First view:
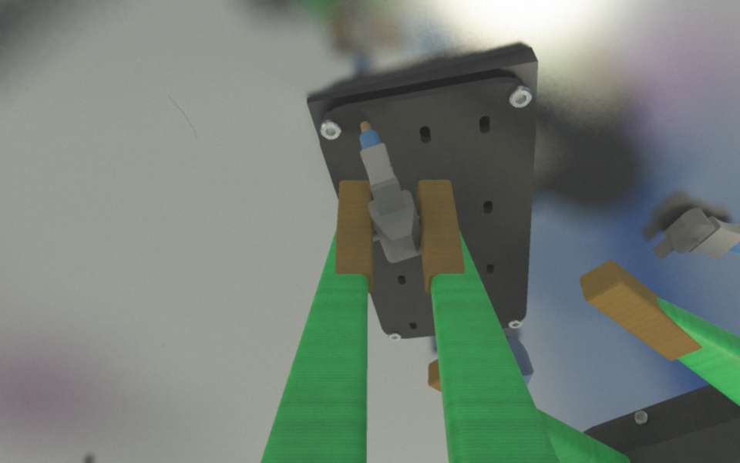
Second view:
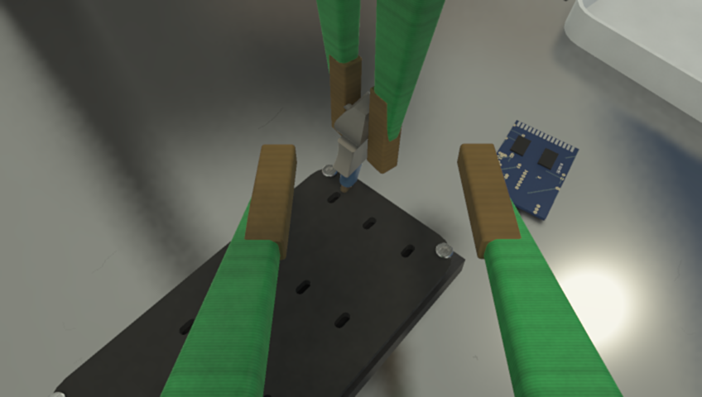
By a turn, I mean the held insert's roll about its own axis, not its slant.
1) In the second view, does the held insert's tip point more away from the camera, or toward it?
Away

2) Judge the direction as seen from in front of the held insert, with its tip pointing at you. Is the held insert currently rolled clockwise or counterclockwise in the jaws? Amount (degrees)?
15° clockwise

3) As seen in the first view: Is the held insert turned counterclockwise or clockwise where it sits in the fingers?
Counterclockwise

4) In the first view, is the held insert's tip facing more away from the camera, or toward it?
Away

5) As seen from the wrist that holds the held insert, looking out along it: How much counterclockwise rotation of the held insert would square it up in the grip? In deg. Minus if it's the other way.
-15

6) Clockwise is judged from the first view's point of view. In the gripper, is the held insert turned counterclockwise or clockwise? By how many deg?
15° counterclockwise
